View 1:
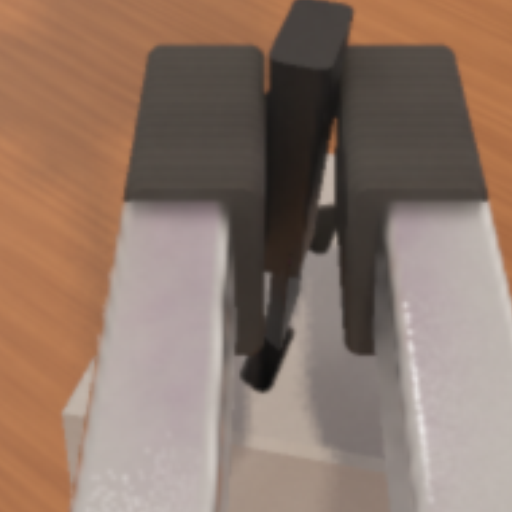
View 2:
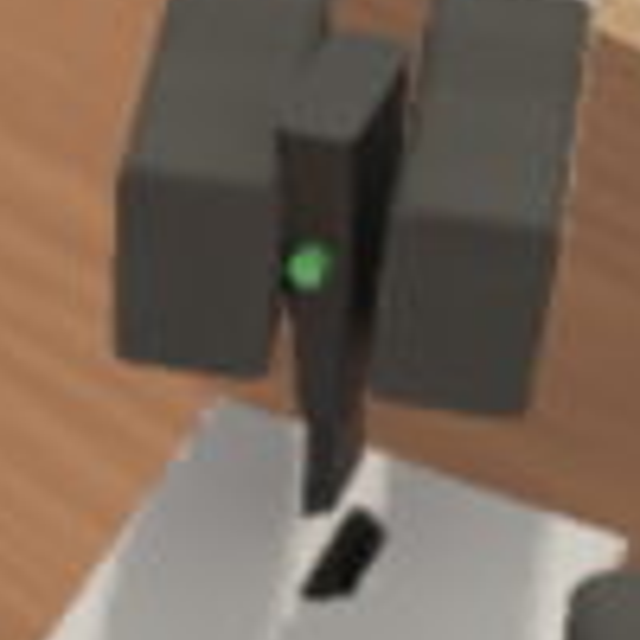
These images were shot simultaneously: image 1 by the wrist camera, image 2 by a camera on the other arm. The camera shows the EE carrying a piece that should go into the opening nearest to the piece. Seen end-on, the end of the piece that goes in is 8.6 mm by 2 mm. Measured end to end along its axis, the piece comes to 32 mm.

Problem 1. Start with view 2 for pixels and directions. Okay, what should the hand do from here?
Swing the piece's rear end 5° right and 2° closer to the camera, pivoting on its leading end. Turn it 2° clockwise, as seen from its rear end. Move the piece 1.5 mm right and 1.2 mm closer to the camera. Then push it straight in.
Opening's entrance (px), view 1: [266, 357]
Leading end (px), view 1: [280, 319]
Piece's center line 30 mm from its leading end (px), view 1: [310, 51]
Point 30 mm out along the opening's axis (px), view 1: [261, 95]
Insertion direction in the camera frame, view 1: [0.01, 0.84, 0.55]
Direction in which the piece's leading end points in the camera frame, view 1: [-0.08, 0.82, 0.57]
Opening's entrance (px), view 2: [347, 556]
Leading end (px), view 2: [336, 484]
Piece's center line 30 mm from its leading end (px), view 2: [343, 110]
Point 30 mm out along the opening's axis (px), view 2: [397, 214]
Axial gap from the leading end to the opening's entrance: 5.7 mm
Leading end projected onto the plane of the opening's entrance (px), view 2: [328, 542]
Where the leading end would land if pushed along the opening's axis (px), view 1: [281, 364]
